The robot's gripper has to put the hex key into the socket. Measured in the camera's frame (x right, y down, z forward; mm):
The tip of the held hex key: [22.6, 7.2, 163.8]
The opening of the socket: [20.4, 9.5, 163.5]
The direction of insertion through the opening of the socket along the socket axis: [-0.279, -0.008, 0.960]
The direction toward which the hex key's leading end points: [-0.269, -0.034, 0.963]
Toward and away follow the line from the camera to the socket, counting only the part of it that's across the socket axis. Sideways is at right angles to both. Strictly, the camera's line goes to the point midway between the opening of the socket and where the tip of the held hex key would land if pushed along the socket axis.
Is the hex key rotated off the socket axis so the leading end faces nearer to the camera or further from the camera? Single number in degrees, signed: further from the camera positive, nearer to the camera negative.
0
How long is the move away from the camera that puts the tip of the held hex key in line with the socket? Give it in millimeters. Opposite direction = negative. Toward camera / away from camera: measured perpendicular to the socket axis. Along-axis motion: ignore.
-1.9
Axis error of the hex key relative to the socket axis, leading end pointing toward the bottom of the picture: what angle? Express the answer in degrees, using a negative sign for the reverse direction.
-2
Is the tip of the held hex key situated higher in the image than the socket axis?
Yes
